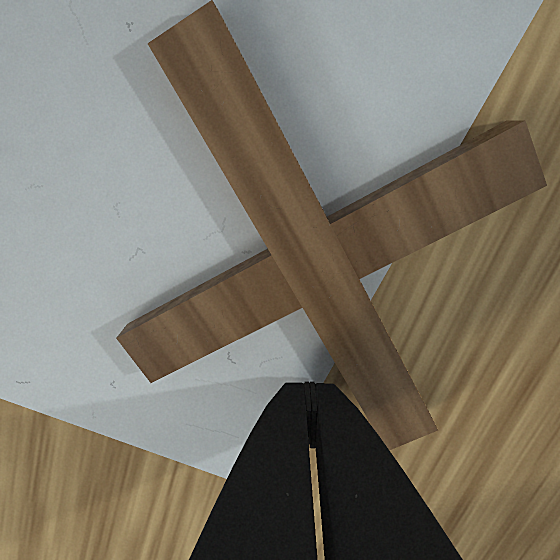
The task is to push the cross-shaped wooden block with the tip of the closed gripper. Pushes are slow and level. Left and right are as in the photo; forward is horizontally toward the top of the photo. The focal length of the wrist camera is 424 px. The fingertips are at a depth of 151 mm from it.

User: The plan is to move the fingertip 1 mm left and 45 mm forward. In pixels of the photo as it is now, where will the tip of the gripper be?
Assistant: (307, 279)

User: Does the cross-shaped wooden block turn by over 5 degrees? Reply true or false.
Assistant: false
